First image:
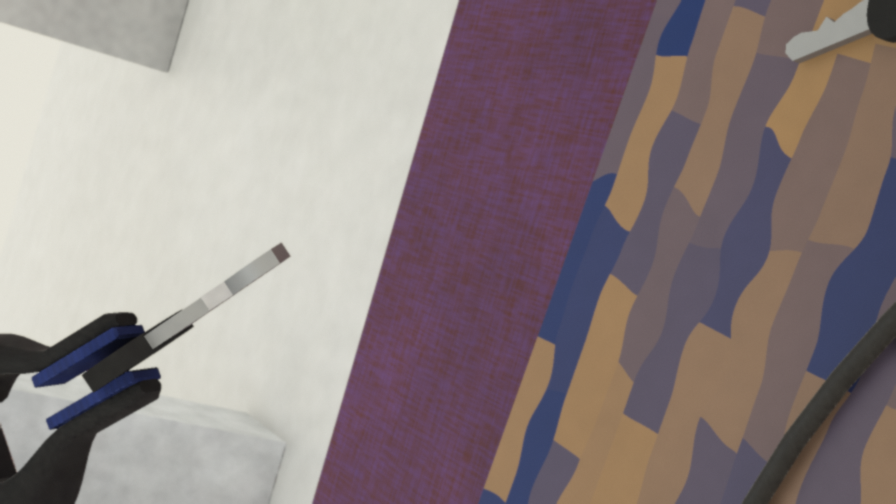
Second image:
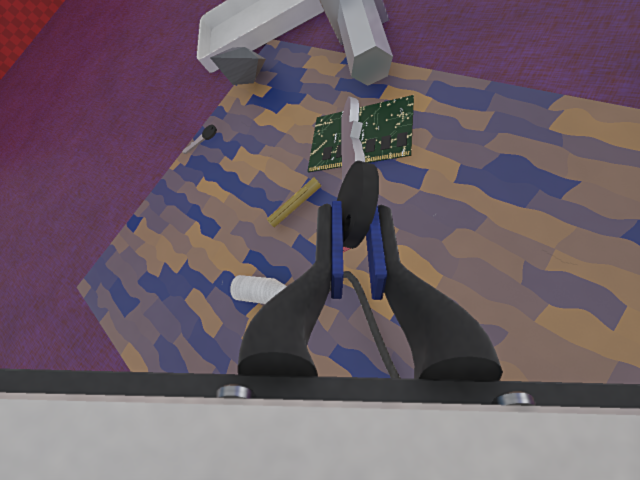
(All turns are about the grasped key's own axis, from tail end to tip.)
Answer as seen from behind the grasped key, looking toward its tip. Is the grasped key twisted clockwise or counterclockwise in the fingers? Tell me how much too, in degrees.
18° clockwise
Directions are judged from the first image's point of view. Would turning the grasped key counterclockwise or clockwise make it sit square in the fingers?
Clockwise
